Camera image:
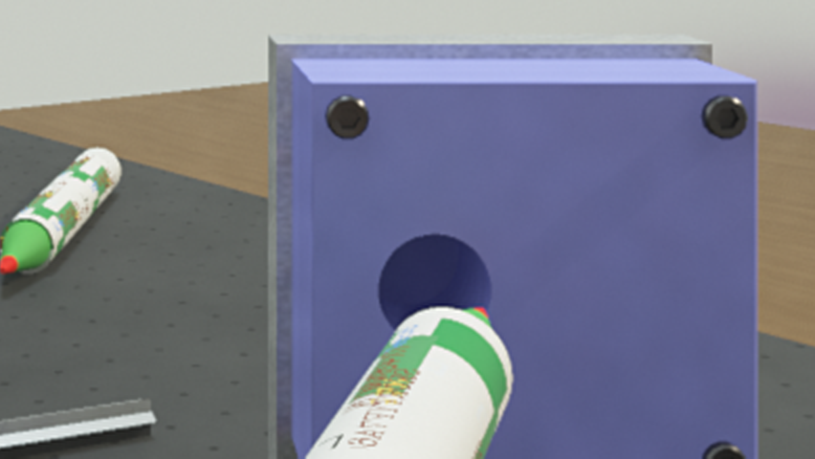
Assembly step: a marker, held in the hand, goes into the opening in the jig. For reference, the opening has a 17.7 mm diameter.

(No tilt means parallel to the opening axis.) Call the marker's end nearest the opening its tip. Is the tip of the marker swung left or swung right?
It's swung right.
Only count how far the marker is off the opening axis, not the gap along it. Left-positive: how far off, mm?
-5.2 mm
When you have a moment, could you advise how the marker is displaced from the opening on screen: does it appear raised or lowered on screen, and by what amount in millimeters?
Lowered, 1.2 mm
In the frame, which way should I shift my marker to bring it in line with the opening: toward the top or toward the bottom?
top
